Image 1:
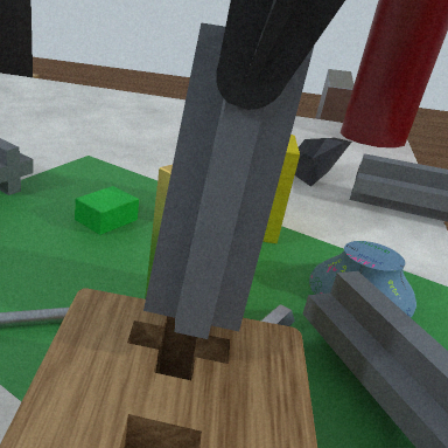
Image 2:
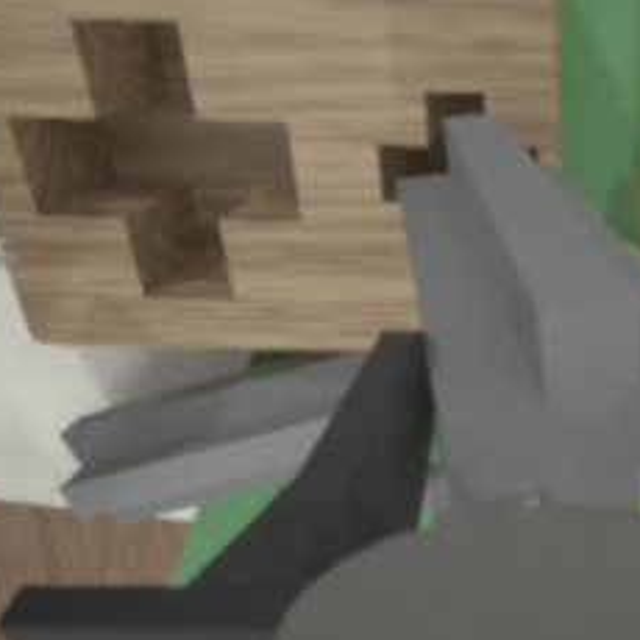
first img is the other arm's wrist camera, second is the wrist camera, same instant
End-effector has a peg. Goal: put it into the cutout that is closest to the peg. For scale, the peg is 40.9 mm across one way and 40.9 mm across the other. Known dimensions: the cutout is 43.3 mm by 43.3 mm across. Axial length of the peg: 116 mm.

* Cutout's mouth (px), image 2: (458, 176)
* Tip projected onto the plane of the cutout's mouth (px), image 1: (187, 333)
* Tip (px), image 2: (478, 196)
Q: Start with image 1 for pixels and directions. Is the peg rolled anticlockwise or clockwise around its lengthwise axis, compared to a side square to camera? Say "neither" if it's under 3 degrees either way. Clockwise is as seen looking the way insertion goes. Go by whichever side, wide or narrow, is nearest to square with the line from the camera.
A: Anticlockwise
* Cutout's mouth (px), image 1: (179, 341)
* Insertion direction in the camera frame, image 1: [-0.05, 0.86, 0.50]
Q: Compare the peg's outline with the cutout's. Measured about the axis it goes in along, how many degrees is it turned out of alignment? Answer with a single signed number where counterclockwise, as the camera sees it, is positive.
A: +3.5 degrees
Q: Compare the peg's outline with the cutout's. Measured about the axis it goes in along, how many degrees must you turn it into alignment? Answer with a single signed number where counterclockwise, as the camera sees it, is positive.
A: -3.5 degrees
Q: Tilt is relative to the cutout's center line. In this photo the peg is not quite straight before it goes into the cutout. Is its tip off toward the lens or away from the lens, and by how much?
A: Toward the lens, 14.6°
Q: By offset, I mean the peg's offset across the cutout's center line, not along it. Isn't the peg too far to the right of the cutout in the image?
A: Yes
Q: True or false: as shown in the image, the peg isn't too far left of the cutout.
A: True
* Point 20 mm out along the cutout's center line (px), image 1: (185, 304)
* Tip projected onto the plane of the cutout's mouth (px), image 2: (483, 187)
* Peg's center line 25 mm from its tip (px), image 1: (203, 261)
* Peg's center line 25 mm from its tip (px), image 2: (493, 227)
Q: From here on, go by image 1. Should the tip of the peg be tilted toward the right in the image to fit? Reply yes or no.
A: yes
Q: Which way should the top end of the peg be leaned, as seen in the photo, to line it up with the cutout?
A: Left
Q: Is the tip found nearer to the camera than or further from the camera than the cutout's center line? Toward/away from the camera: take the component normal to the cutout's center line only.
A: Further
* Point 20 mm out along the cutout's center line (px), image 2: (447, 193)
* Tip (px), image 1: (190, 314)
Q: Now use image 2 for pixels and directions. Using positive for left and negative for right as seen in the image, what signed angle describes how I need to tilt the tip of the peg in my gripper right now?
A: -14.5°
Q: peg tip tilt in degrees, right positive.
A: -14.5
